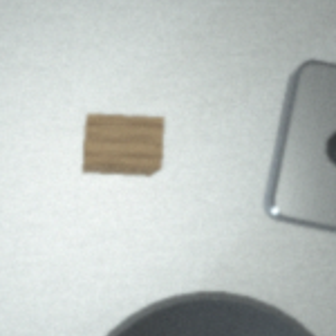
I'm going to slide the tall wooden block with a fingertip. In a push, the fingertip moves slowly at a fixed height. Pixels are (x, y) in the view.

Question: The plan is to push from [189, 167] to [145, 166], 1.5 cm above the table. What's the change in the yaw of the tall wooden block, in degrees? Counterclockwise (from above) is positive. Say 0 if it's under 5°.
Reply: -11

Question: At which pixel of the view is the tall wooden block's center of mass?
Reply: [120, 146]
